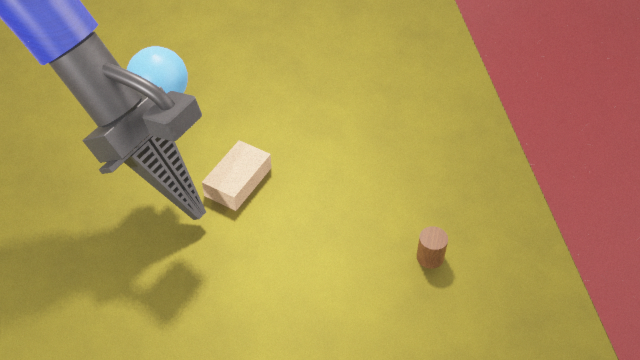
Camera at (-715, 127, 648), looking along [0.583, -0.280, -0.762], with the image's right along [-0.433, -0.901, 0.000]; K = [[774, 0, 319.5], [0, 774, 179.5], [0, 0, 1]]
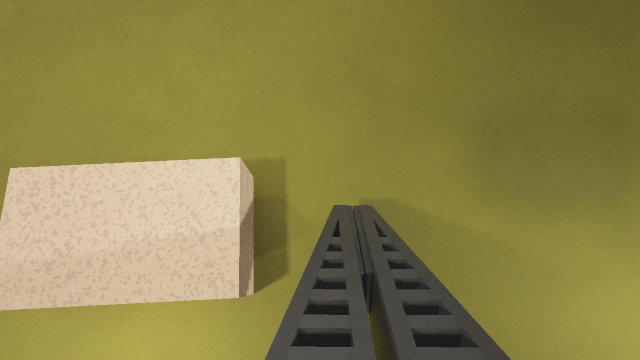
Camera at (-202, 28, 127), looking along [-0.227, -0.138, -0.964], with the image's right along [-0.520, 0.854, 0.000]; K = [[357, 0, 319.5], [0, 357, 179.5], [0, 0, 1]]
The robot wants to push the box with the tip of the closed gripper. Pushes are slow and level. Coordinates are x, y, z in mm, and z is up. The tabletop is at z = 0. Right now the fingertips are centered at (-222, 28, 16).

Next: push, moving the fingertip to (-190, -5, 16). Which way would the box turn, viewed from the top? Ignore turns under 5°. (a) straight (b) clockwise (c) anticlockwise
b

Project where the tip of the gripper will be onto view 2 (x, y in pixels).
(206, 254)

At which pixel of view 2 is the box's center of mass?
(138, 234)

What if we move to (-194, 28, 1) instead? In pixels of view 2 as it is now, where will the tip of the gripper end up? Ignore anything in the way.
(307, 297)
